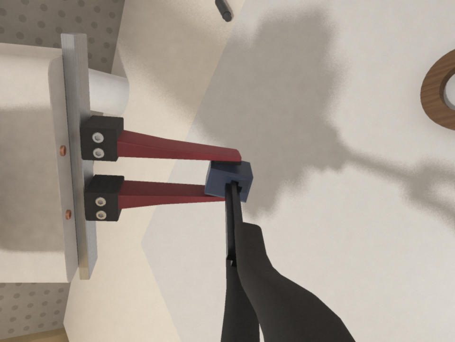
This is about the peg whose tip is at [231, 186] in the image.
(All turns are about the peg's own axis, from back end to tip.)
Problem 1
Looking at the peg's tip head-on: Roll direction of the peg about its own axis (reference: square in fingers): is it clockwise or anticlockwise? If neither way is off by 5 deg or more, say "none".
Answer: none
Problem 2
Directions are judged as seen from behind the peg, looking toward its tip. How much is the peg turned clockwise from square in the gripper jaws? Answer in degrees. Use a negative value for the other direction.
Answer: +1
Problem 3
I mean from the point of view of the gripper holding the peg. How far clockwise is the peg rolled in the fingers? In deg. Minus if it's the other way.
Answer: +1
